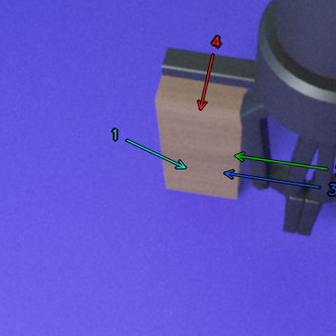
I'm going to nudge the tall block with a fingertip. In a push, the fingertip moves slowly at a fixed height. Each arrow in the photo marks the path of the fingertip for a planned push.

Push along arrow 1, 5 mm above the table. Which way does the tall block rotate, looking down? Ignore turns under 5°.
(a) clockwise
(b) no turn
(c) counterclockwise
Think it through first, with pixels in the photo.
The push goes from (126, 140) to (184, 167).
In the photo, it goes mostly right.
The center of mass is at (202, 140). Projected to the push's height, it's at (203, 177).
The push's line passes through the center of mass.
Pushing right, through the center of mass, slides it with almost no turn.
Answer: b
